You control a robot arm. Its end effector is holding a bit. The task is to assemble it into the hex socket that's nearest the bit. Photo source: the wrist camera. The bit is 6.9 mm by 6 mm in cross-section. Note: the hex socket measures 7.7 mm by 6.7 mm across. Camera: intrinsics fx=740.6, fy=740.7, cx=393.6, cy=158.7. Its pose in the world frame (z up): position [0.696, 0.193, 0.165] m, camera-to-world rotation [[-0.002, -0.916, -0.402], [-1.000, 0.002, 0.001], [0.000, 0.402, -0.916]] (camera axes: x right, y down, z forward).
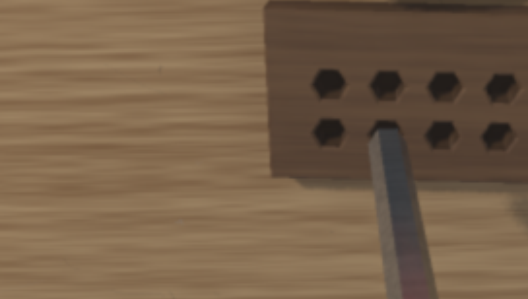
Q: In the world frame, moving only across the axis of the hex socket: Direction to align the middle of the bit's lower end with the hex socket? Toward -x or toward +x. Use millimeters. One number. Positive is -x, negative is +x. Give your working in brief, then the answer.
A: Move to the right ≈ -0.1 mm, along [-0.03, -1.00, 0.00]
Move further from the camera ≈ 0.2 mm, along [-1.00, 0.03, 0.00]
x: -0.1 × -0.03 + 0.2 × -1.0 = -0.2 mm
Answer: 0.2
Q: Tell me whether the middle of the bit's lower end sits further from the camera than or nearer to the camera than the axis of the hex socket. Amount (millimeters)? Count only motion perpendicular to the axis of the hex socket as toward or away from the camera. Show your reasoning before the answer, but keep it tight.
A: Tip at [387, 142], hex socket at [387, 87]
Gap along the axis ≈ 32.3 mm
Pushed straight in, it lands at [388, 86]
Its miss has a component of 1.0 px nearer to the camera
Scale that way ≈ 4.35 px/mm
Offset = 1.0 / 4.35 = 0.2 mm
Answer: 0.2 mm nearer
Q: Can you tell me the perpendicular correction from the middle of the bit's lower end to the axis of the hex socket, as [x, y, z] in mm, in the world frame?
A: [-0.2, 0.1, 0.0]
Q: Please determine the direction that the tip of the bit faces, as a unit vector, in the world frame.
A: [0.16, 0.09, -0.98]
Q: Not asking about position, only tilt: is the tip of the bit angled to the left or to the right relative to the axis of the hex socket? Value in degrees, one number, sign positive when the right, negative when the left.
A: -6
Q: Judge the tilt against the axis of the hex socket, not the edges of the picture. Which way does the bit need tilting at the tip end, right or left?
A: Right
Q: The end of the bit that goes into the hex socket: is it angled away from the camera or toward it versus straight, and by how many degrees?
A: Toward the camera, 9°
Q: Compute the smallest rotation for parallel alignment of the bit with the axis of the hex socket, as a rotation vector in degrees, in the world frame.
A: [-5, 9, 0]
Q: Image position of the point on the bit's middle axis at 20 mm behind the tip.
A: [398, 208]
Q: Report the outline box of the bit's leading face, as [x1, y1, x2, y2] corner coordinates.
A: [371, 129, 402, 154]
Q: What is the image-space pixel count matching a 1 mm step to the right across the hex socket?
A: 4.6
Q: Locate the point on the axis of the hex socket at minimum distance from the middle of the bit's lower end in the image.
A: [386, 143]
